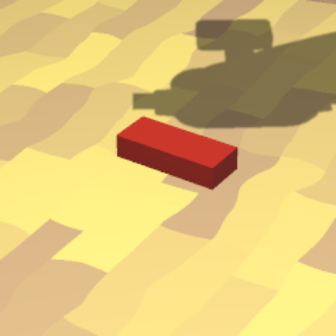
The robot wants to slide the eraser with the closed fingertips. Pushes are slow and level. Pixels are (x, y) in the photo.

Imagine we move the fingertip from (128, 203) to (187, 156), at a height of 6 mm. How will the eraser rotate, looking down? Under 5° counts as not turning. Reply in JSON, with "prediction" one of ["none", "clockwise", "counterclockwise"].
{"prediction": "counterclockwise"}

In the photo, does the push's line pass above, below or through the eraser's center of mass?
Below it

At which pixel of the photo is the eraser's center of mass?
(176, 151)

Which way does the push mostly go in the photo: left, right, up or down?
right
